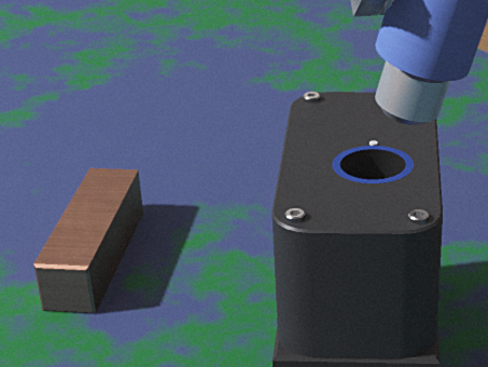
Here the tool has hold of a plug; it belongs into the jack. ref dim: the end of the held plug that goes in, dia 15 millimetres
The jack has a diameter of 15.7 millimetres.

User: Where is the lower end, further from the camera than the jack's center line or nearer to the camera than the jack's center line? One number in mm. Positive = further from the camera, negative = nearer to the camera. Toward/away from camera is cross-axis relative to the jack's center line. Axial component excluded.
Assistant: -6

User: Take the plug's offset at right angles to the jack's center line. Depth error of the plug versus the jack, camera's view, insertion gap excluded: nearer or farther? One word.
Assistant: nearer
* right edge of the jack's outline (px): (405, 164)
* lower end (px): (404, 113)
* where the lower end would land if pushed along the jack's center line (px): (402, 176)
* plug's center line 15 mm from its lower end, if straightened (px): (406, 50)
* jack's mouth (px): (372, 164)
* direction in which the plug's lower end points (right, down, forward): [-0.23, 0.77, 0.59]

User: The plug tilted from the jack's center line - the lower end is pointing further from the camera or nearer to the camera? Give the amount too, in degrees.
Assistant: 1° further
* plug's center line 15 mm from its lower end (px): (423, 52)

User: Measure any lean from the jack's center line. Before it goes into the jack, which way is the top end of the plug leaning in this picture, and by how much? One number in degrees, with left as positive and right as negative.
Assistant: -15°

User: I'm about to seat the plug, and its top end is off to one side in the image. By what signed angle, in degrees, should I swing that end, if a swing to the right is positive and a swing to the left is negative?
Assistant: -15°
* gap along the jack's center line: 16 mm

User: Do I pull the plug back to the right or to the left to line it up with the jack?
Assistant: left
